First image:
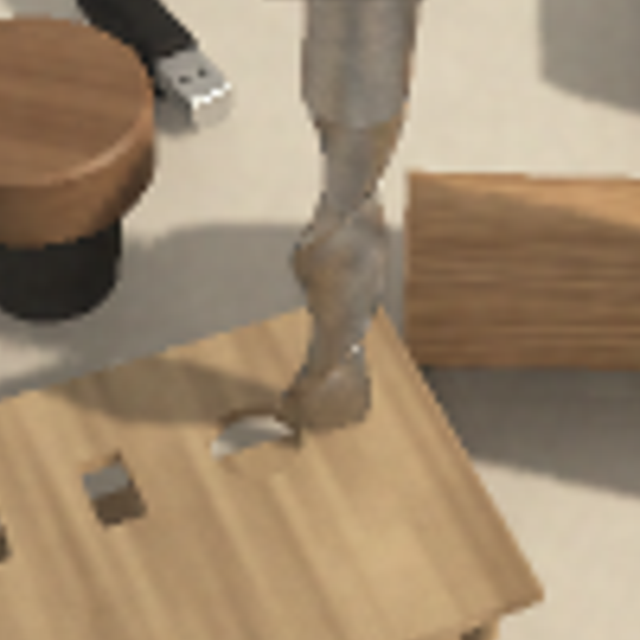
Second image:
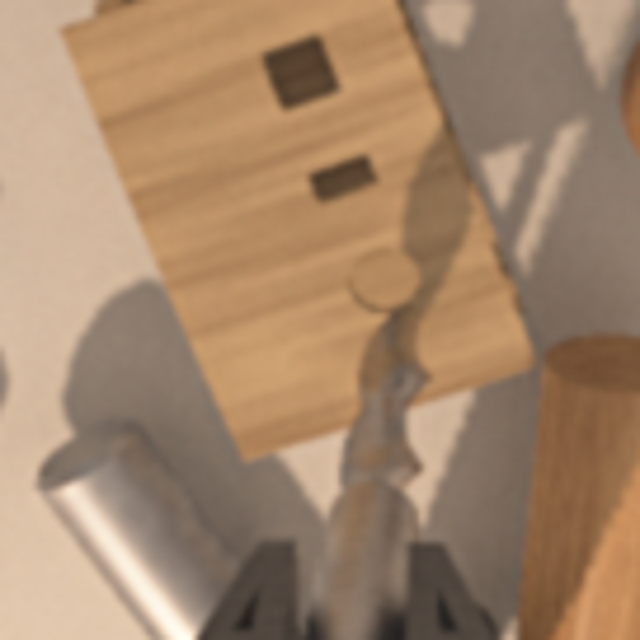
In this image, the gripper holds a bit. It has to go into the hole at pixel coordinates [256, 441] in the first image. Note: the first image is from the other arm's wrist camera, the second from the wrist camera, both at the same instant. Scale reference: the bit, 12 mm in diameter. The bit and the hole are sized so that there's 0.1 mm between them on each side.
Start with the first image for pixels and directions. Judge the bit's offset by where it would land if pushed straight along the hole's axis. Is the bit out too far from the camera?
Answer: Yes
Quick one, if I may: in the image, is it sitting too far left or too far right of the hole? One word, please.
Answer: right
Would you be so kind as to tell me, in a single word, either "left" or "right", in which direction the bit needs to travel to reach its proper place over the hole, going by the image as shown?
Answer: left
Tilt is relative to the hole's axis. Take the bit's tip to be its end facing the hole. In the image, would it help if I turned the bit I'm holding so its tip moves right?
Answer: Yes
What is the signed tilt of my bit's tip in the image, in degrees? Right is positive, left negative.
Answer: -3°
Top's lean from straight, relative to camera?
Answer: 4° toward the camera.
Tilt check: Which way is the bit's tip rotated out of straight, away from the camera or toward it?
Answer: The tip is rotated 4° away from the camera.
